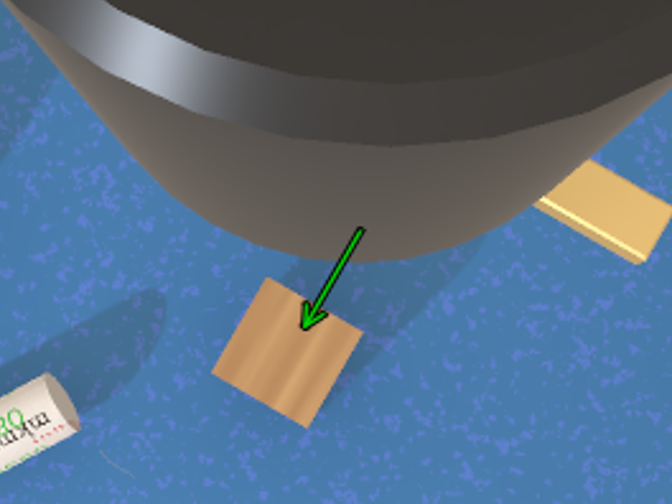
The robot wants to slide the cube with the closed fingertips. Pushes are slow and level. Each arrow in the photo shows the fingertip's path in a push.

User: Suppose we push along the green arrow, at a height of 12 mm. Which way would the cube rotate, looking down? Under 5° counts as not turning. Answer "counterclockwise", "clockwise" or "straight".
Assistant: straight
